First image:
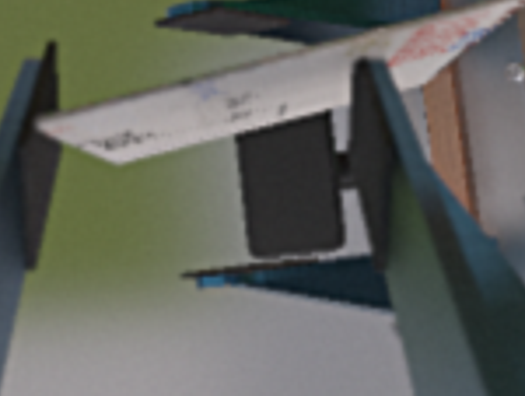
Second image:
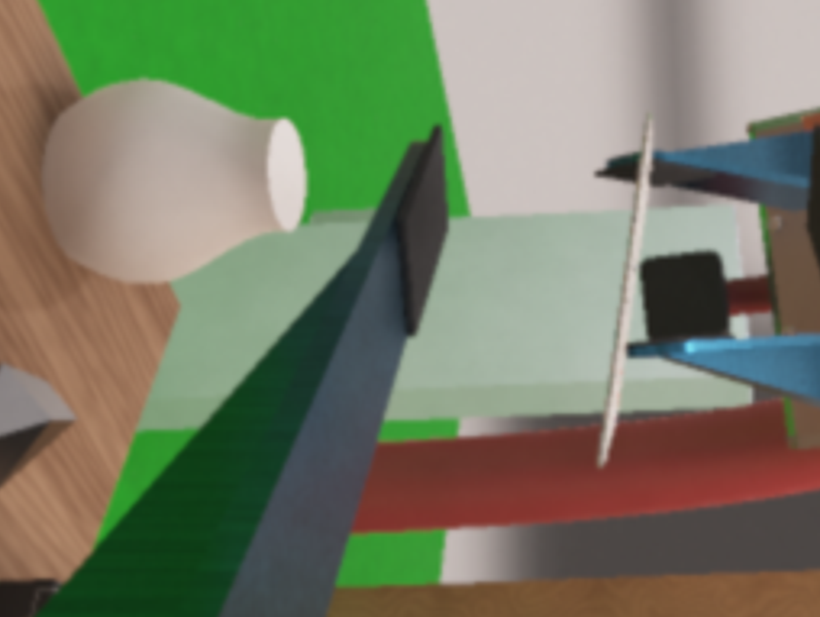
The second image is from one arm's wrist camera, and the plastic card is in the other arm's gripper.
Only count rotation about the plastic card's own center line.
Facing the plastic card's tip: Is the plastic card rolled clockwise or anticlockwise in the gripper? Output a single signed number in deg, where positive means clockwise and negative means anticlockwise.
14
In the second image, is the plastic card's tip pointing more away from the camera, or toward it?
toward
